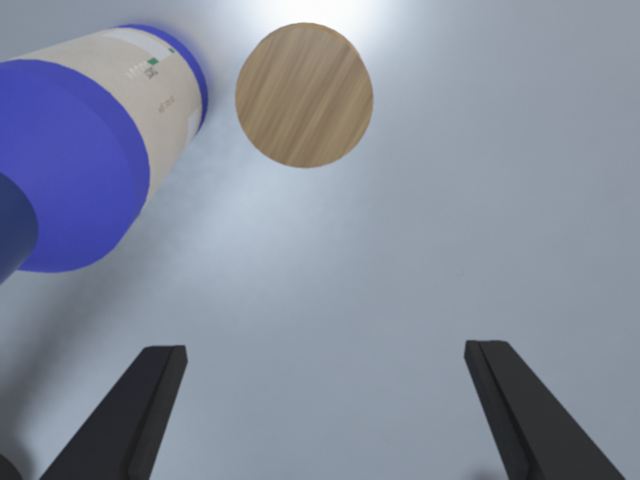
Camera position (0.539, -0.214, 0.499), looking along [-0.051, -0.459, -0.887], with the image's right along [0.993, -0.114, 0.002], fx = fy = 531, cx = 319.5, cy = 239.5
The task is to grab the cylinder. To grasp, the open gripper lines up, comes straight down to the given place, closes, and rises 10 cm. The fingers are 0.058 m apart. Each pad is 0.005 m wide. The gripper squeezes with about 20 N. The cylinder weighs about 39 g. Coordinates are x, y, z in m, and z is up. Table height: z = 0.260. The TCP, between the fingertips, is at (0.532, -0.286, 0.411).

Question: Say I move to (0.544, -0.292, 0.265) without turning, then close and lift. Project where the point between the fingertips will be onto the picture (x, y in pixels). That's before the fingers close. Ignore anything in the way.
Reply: (350, 151)

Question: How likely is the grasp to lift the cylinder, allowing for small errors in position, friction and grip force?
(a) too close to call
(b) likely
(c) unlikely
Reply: c
